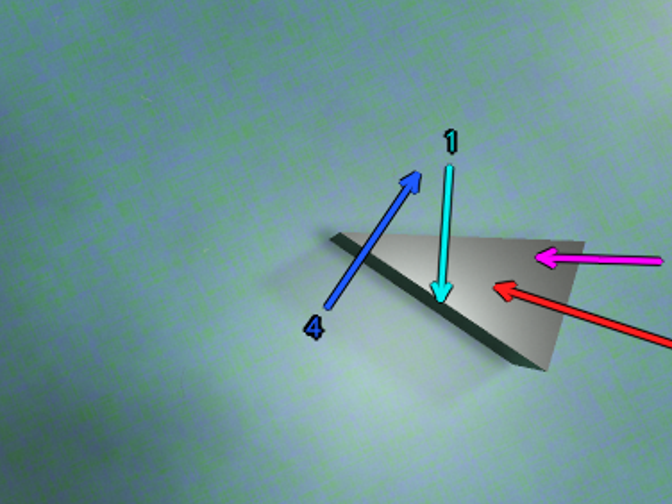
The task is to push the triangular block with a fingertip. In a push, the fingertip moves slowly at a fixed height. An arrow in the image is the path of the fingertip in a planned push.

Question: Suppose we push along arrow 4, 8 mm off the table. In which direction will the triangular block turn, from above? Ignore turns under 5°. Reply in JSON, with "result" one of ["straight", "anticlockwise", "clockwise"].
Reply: {"result": "clockwise"}
